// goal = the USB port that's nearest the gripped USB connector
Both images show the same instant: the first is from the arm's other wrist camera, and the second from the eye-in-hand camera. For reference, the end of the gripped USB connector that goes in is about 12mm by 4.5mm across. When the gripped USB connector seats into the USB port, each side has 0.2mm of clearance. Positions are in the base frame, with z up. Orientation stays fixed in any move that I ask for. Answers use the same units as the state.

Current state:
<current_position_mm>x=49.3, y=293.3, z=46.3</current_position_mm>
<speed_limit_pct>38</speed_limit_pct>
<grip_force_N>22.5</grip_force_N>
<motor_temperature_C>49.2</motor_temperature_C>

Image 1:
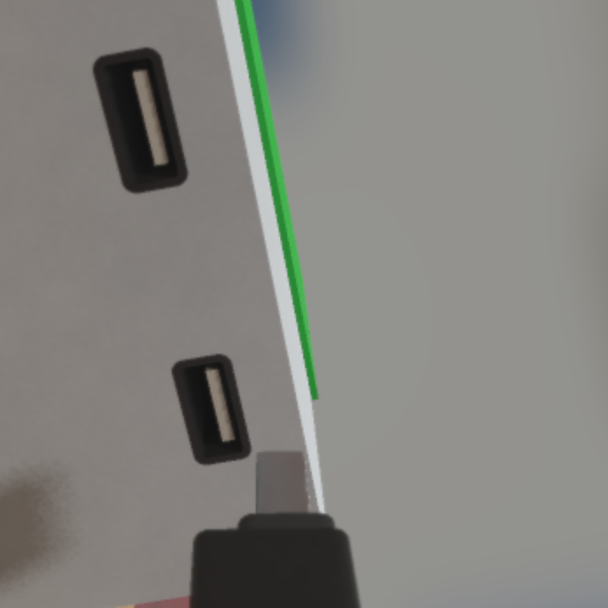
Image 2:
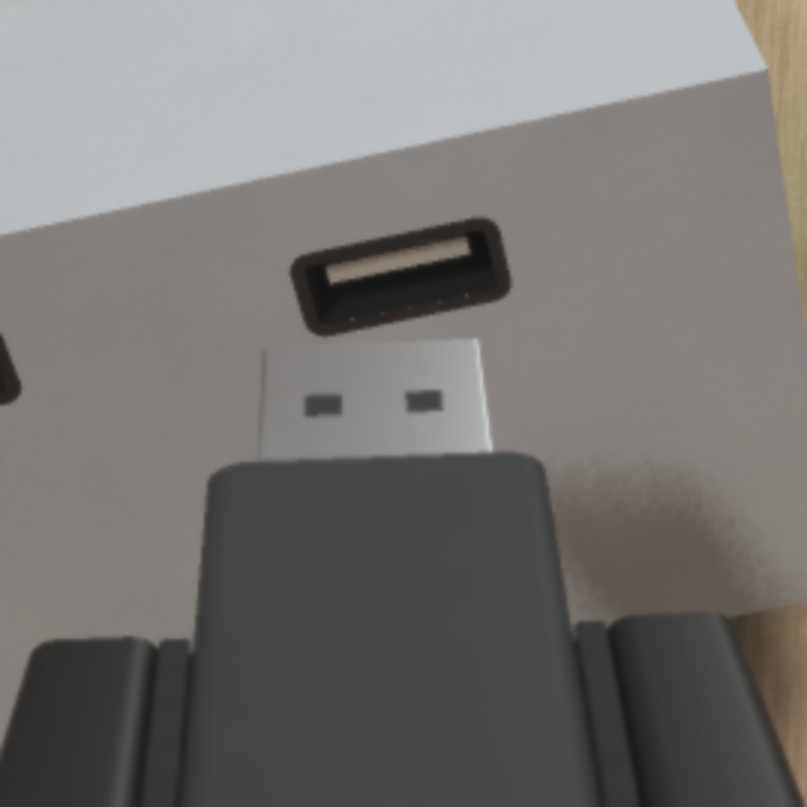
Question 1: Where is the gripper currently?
x=49.3, y=293.3, z=46.3

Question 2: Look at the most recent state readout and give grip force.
22.5 N
